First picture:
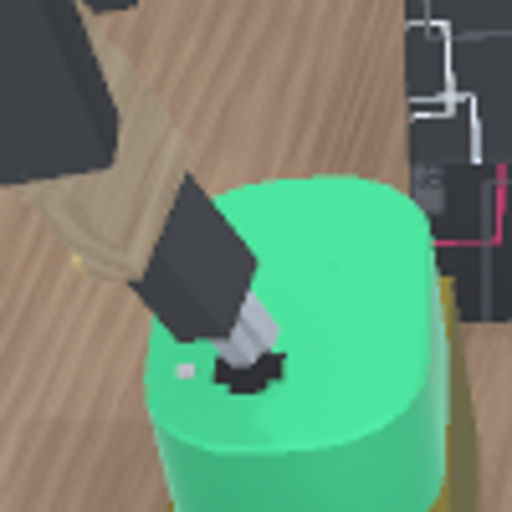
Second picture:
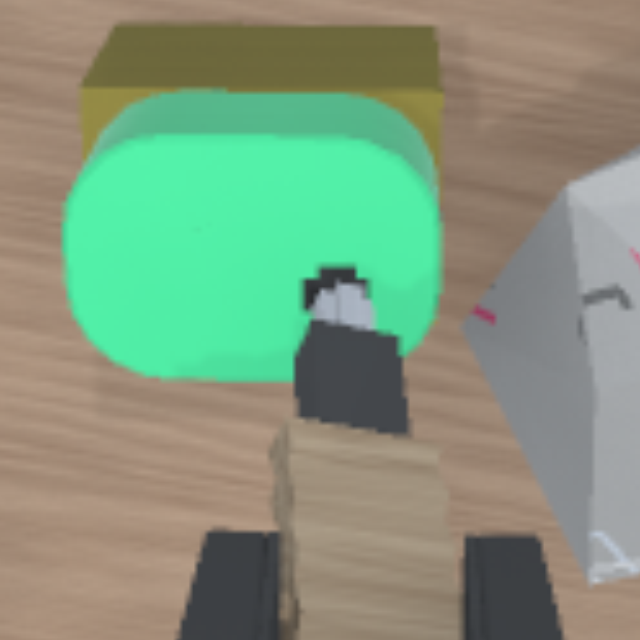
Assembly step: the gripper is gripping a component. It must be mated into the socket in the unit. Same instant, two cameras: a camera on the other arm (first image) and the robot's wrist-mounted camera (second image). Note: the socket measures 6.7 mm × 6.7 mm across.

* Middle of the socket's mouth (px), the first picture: (249, 368)
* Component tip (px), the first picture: (252, 342)
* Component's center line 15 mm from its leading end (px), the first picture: (174, 247)
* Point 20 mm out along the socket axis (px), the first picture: (215, 216)
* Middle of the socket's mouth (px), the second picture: (336, 295)
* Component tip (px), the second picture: (341, 302)
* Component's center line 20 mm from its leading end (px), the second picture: (354, 446)
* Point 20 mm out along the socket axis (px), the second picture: (330, 379)
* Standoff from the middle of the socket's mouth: 4 mm
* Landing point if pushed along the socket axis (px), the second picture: (342, 286)
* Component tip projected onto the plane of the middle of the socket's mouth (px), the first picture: (259, 372)
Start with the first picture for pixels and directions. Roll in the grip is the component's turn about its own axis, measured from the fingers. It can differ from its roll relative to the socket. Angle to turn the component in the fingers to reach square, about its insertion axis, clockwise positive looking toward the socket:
-19°
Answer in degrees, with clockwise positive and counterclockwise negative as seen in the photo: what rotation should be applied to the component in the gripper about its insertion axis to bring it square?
-19°
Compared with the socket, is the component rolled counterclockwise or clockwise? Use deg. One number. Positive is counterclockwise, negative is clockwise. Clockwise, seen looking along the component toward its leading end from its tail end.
-18
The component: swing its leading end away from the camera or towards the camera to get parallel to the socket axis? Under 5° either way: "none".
none
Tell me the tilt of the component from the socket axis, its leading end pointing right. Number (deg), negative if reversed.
+21
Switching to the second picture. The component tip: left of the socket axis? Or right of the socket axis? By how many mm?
1 mm right
